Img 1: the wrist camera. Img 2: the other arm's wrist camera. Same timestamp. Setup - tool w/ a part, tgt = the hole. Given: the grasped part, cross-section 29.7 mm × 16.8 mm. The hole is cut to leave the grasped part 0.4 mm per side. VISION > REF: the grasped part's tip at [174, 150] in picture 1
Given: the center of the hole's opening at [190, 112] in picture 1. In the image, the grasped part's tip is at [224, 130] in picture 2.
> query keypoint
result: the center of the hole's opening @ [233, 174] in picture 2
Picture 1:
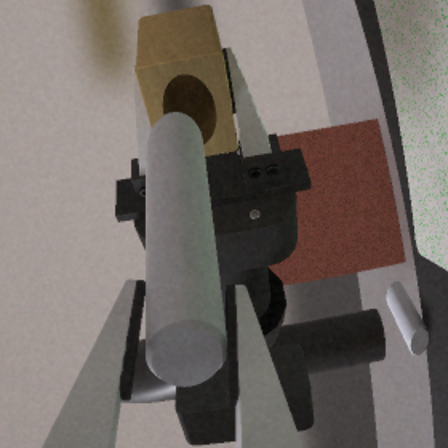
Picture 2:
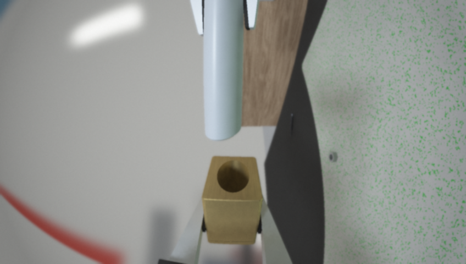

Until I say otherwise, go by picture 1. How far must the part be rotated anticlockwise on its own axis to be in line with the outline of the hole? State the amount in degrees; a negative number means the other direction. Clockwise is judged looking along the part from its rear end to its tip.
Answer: 12
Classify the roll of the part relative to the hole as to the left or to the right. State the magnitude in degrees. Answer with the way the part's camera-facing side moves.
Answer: 12 degrees right
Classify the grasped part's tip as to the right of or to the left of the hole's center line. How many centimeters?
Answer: 0.57 cm left
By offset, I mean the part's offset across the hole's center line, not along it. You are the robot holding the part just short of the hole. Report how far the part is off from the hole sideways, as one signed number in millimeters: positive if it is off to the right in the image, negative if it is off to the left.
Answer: -5.7 mm
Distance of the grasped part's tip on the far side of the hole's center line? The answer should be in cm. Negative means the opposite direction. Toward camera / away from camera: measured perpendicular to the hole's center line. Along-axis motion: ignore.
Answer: -0.38
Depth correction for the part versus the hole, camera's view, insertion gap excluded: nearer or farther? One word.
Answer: farther
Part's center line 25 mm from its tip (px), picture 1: [178, 213]
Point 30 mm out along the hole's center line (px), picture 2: [234, 121]
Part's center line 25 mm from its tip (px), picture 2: [224, 80]
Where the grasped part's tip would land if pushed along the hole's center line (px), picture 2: [224, 169]
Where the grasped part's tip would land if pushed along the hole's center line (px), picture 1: [172, 104]
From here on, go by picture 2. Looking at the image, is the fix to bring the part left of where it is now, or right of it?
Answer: The fix is to bring it right.
